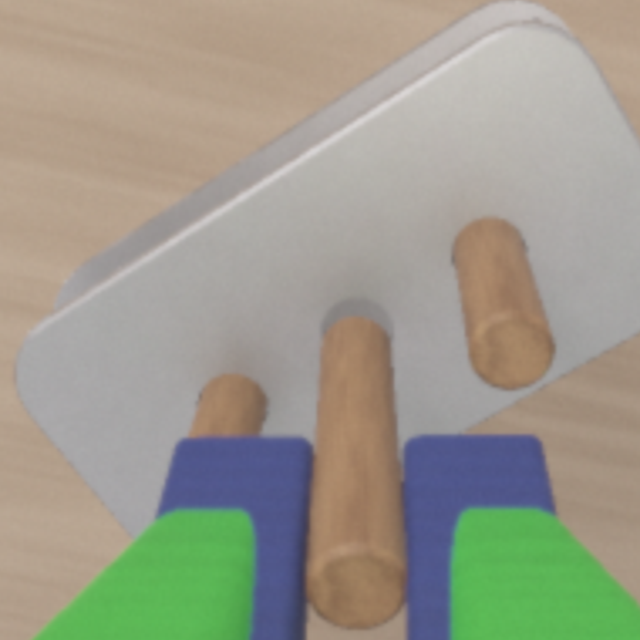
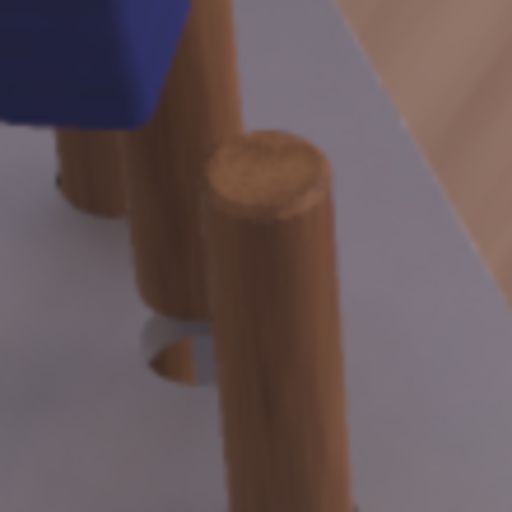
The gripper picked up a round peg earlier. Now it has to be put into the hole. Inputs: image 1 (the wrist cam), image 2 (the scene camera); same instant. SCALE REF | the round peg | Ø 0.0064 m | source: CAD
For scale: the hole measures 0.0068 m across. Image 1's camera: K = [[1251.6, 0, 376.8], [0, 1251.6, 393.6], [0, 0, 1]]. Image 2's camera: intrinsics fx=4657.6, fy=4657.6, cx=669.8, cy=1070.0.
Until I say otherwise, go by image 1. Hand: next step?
It's lined up and straight, so push it straight in.
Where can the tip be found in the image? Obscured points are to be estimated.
(356, 347)
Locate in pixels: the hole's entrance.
(357, 331)
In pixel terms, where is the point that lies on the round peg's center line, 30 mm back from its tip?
(357, 515)
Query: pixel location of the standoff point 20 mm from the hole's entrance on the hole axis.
(351, 426)
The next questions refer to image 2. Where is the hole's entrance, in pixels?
(202, 341)
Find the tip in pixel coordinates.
(197, 285)
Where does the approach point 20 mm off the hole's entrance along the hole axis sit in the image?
(174, 45)
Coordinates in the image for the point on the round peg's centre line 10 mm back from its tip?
(182, 142)
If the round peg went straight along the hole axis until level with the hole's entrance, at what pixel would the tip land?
(202, 341)
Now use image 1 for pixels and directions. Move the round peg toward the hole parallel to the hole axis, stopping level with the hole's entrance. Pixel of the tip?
(357, 331)
